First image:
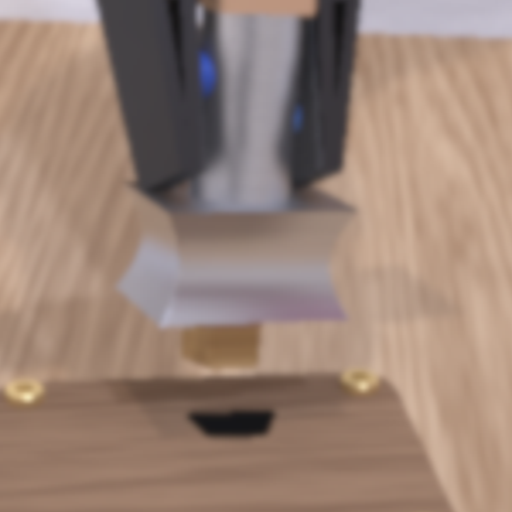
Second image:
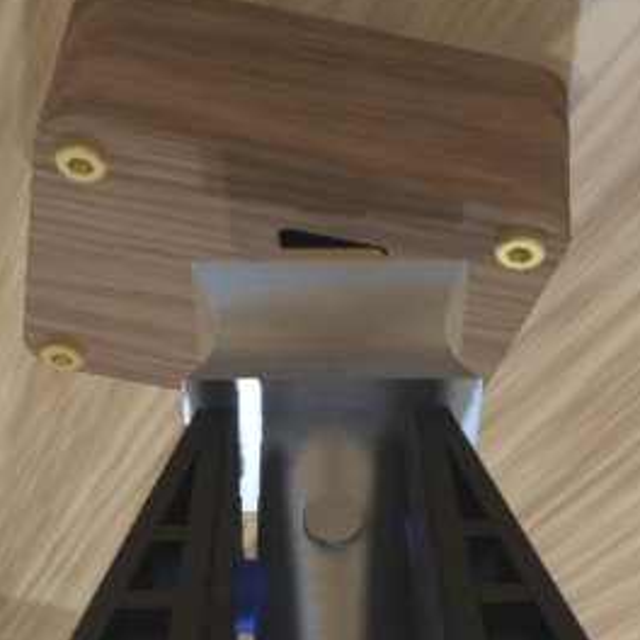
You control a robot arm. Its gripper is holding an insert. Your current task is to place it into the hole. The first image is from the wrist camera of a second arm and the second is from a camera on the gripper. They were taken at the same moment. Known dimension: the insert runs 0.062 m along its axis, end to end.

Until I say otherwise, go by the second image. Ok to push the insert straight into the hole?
No. Swing the insert's tail end 5° left and 9° away from the camera, pivoting on its leading end. Turn it 12° clockwise, as seen from its tail end. Move the insert 6.3 mm away from the camera. Then slide it straight in.
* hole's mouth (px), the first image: (233, 424)
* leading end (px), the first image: (225, 362)
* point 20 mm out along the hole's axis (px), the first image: (239, 293)
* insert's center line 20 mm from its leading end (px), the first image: (236, 222)
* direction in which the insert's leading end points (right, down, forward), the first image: [-0.06, 0.95, 0.30]
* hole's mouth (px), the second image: (327, 257)
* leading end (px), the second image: (329, 271)
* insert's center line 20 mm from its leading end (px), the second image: (331, 417)
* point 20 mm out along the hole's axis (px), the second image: (310, 409)
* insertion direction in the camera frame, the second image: [0.10, -0.80, 0.59]
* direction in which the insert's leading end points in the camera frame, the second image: [0.00, -0.71, 0.71]
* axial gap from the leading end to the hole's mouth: 6.5 mm
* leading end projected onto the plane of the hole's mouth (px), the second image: (334, 223)
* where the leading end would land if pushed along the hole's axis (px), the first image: (223, 402)

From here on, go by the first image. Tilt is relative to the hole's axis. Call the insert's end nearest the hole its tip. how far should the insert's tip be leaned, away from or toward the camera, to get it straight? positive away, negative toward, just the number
+10°

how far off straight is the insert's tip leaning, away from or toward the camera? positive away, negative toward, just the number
-10°
